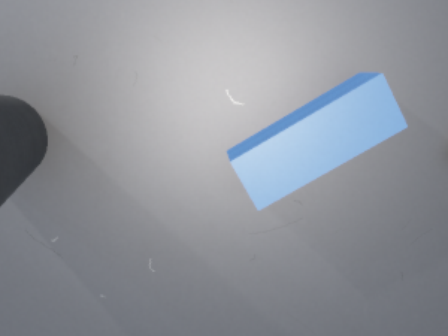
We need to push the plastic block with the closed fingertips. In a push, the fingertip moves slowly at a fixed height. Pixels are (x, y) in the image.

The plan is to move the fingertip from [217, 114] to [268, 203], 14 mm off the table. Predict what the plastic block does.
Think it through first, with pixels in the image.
In the image, it goes mostly down.
The center of mass is at [310, 139].
The push's line passes left of the center of mass.
Pushing down, left of the center of mass, turns it counterclockwise.
Answer: It slides, and turns counterclockwise by about 45° (seen from above).
